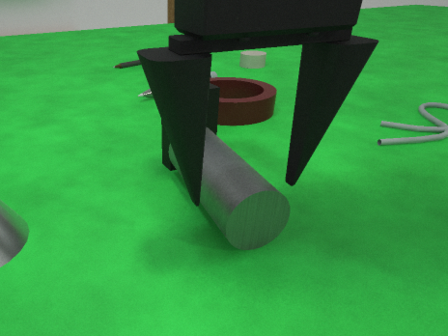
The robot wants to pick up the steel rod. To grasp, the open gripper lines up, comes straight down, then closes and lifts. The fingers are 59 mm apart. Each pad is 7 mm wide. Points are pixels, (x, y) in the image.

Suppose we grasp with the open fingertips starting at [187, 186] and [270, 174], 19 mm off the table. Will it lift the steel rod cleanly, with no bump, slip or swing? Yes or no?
Yes
